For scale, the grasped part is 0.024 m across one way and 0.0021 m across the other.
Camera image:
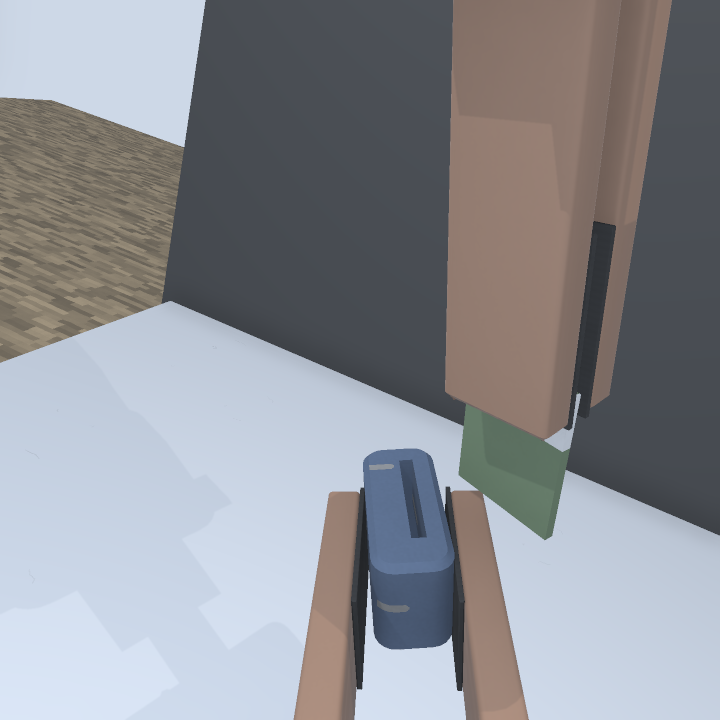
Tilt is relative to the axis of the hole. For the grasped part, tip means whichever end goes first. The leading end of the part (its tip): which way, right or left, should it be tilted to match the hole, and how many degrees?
Right, 3°
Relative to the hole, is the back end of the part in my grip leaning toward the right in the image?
Yes
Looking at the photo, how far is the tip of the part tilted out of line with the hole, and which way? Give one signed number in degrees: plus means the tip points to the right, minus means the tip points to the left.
-3°
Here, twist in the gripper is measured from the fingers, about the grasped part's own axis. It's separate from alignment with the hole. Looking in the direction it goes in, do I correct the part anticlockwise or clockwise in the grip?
anticlockwise
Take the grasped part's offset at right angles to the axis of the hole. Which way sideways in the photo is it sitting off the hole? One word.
right
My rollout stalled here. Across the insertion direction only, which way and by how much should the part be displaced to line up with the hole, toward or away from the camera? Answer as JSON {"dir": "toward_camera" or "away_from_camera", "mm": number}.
{"dir": "away_from_camera", "mm": 2}
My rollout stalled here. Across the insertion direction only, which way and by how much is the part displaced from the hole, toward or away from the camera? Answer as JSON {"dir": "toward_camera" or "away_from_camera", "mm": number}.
{"dir": "toward_camera", "mm": 2}
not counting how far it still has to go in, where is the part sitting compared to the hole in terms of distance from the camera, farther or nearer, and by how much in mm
nearer, 2 mm
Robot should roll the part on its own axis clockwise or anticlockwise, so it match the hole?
clockwise
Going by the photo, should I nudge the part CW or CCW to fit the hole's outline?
Nudge it 33° CW.
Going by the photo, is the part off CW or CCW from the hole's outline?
It's off 33° CCW.
